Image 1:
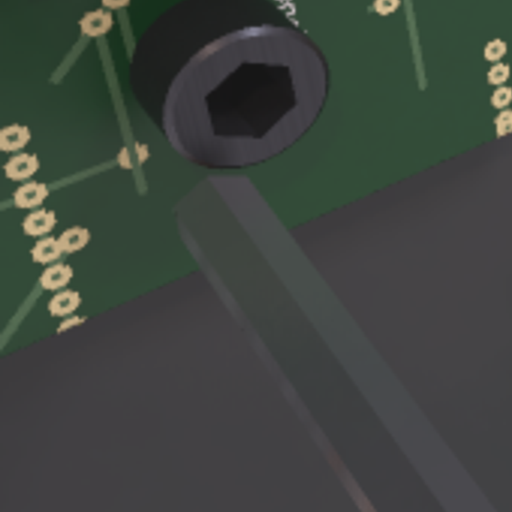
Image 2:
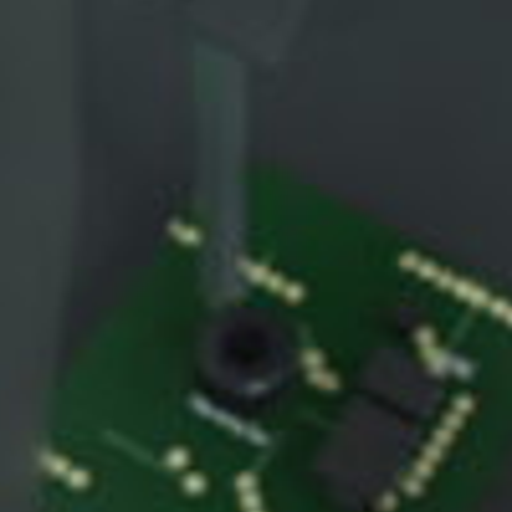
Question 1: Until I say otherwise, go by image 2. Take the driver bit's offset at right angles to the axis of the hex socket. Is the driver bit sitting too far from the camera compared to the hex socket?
Yes

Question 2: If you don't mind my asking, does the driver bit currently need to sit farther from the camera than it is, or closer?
closer

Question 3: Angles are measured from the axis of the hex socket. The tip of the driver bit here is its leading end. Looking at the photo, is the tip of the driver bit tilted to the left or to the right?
To the right.

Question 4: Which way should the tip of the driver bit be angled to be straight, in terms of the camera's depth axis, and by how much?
Away from the camera, 2°

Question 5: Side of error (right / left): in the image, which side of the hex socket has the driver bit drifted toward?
Left

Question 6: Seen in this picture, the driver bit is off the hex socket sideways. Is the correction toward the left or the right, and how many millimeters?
Toward the right, 2.9 mm

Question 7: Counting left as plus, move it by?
-2.9 mm
